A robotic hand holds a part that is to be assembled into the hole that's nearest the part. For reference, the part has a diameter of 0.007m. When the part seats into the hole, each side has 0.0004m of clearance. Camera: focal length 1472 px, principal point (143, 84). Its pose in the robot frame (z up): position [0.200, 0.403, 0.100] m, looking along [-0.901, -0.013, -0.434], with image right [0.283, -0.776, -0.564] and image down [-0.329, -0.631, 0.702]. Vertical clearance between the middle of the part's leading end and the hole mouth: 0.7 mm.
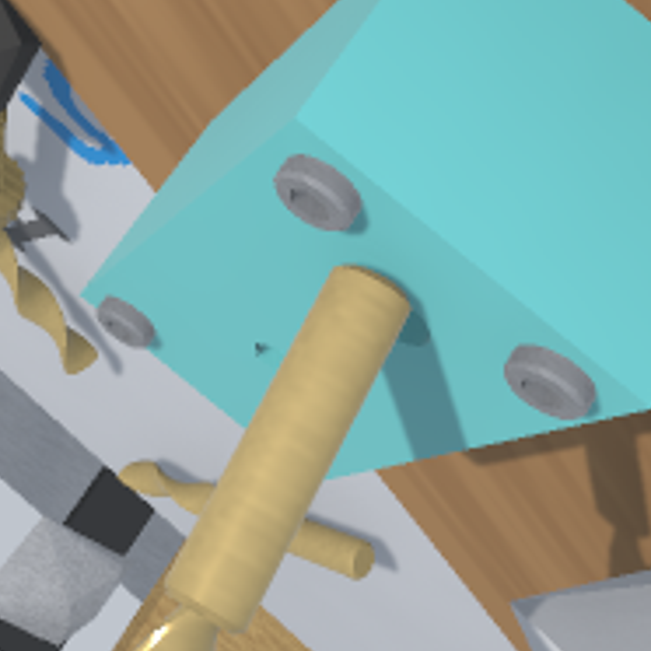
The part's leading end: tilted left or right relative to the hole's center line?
left

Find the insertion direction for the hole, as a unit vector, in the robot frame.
[0.00, 0.00, -1.00]

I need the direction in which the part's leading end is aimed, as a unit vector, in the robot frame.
[0.16, 0.13, -0.98]

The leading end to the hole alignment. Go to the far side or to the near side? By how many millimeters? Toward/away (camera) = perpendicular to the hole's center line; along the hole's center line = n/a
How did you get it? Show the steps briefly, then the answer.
Leading end at (375, 281), hole at (389, 315)
Gap along the axis ≈ 0.7 mm
Pushed straight in, it lands at (379, 275)
Its miss has a component of 28.6 px to the near side
Scale that way ≈ 5.09 px/mm
Offset = 28.6 / 5.09 = 5.6 mm
Answer: 5.6 mm to the far side

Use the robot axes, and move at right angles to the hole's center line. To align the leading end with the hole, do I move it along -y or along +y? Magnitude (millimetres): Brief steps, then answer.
Move right ≈ 2.4 mm, along [0.25, -0.97, 0.00]
Move to the far side ≈ 5.6 mm, along [-0.97, -0.25, 0.00]
y: 2.4 × -0.97 + 5.6 × -0.25 = -3.7 mm
Answer: 3.7 mm -y

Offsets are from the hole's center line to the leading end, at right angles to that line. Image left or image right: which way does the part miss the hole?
Image left

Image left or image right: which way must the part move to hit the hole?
Image right

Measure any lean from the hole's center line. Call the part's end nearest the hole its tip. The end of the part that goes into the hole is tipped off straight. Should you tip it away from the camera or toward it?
away

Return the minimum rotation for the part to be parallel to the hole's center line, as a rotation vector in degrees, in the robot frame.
[-8, 9, 0]
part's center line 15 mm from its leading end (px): (287, 449)
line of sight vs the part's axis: 76 degrees
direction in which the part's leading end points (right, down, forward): [0.50, -0.82, 0.28]
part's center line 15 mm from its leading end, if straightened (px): (276, 433)
